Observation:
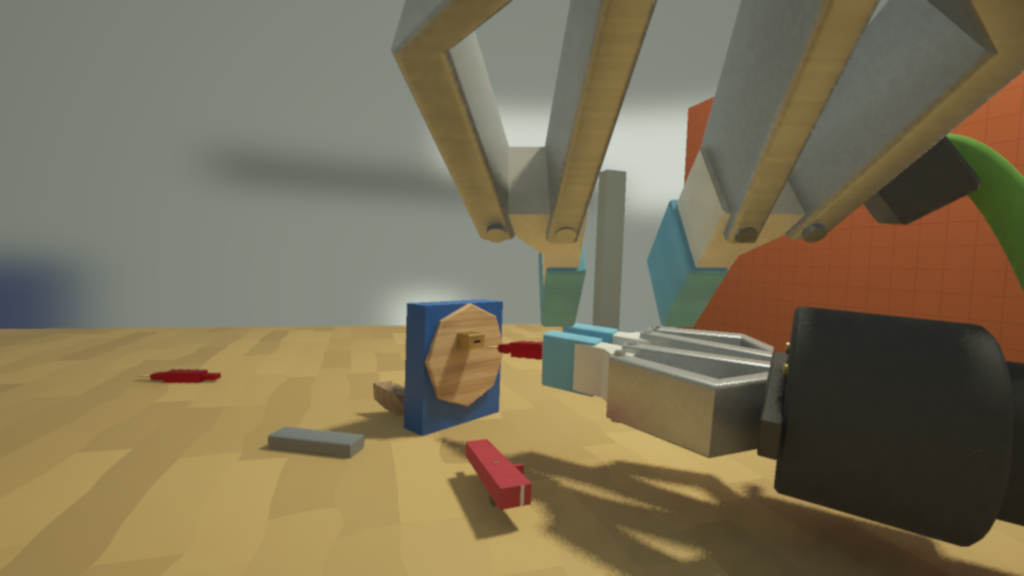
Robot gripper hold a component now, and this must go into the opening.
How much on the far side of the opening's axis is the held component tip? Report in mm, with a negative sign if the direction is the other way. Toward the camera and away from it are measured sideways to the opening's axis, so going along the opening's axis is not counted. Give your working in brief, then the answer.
Tip at [487, 346], opening at [477, 341]
Gap along the axis ≈ 8.4 mm
Pushed straight in, it lands at [477, 344]
Its miss has a component of 1.1 px away from the camera
Scale that way ≈ 1.21 px/mm
Offset = 1.1 / 1.21 = 0.9 mm
Answer: 0.9

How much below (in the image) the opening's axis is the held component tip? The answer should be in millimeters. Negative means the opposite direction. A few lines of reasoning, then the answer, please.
Tip at [487, 346], opening at [477, 341]
Gap along the axis ≈ 8.4 mm
Pushed straight in, it lands at [477, 344]
Its miss has a component of 2.8 px down in the image
Scale that way ≈ 1.72 px/mm
Offset = 2.8 / 1.72 = 1.6 mm
Answer: 1.6

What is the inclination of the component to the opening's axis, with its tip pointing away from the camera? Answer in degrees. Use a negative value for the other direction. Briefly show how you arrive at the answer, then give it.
If it were straight, the component would be seen about 46° from end-on
It's seen about 49° from end-on
Its back end leans 49 - 46 = 3° away from the camera, so its tip points towards the camera
Answer: -3

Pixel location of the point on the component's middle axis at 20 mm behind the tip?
[515, 348]

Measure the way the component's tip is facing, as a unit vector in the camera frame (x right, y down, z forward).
[-0.79, 0.02, 0.61]

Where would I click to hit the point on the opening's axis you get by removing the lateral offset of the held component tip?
[487, 343]
